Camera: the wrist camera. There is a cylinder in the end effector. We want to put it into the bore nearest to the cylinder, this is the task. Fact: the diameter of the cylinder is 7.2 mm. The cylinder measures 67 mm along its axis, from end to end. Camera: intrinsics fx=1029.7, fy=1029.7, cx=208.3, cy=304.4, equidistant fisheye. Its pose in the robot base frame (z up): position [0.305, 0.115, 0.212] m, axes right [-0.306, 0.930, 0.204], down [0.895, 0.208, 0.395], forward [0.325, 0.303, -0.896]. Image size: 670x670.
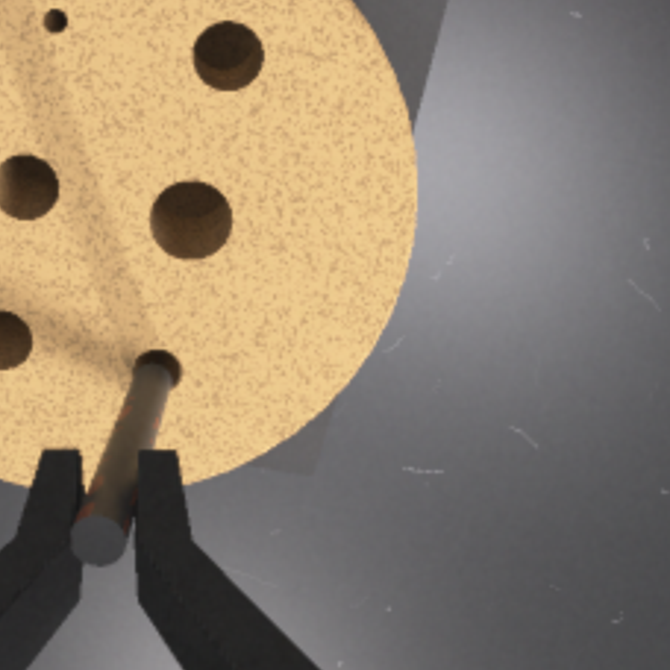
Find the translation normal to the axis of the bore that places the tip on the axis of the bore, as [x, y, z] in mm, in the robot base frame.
[-2.1, 0.3, 0.1]
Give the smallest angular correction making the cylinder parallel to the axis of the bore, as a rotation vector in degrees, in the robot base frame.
[-6, 6, 1]
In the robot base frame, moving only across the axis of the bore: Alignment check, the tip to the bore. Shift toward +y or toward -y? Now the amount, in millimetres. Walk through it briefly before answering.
Move to the right ≈ 0.8 mm, along [-0.22, 0.96, 0.19]
Move further from the camera ≈ -2.0 mm, along [0.97, 0.22, 0.03]
y: 0.8 × 0.96 + -2.0 × 0.22 = 0.3 mm
Answer: +y, 0.3 mm
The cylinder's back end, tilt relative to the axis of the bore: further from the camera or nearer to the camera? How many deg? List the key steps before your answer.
If it were straight, the cylinder would be seen about 26° from end-on
It's seen about 19° from end-on
Its back end leans 26 - 19 = 7° nearer to the camera, so its tip points further from the camera
Answer: Nearer, 7°
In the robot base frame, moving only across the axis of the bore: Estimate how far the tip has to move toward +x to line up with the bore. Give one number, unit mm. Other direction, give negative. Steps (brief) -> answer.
Move to the right ≈ 0.8 mm, along [-0.22, 0.96, 0.19]
Move further from the camera ≈ -2.0 mm, along [0.97, 0.22, 0.03]
x: 0.8 × -0.22 + -2.0 × 0.97 = -2.1 mm
Answer: -2.1
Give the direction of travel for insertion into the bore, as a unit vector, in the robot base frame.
[-0.02, 0.19, -0.98]
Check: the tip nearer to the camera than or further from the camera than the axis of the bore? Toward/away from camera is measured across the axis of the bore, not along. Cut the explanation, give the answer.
Further
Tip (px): (152, 382)
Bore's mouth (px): (157, 371)
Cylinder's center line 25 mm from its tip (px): (136, 428)
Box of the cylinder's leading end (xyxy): [133, 363, 171, 400]
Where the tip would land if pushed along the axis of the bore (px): (152, 380)
